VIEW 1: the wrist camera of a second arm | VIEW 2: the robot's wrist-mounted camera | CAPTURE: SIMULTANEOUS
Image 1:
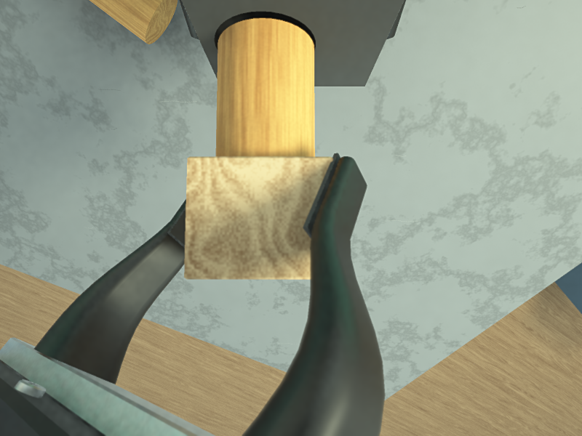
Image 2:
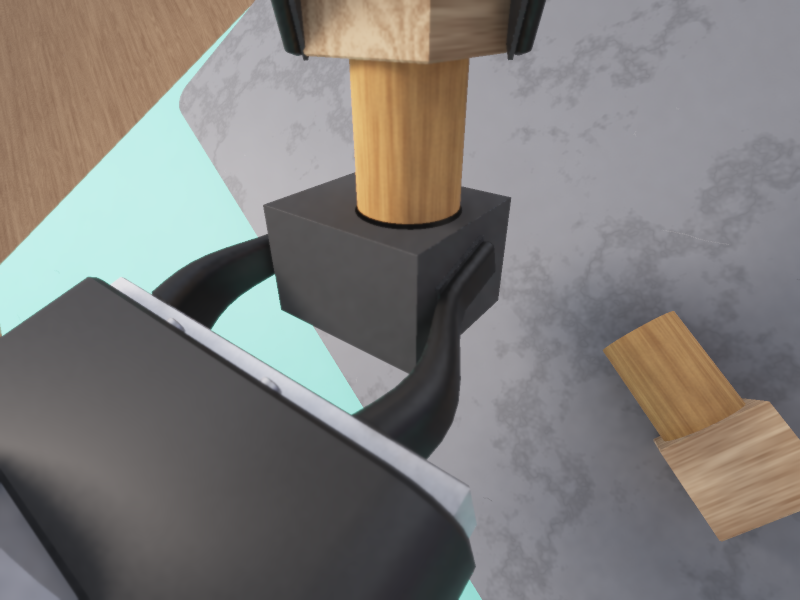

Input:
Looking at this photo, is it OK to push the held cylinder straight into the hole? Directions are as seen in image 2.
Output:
Yes. It's lined up and straight, so guide it straight in.
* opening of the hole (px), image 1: (265, 46)
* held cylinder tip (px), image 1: (266, 50)
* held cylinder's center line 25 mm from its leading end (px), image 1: (266, 134)
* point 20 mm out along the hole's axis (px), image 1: (265, 113)
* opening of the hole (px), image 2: (408, 208)
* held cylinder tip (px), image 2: (408, 203)
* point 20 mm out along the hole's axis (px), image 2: (408, 131)
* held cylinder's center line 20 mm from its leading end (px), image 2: (408, 126)
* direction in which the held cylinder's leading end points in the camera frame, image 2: [0.00, 0.85, 0.53]
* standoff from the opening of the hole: 1.1 mm
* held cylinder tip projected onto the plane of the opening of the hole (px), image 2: (408, 207)
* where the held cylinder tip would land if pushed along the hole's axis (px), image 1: (266, 46)
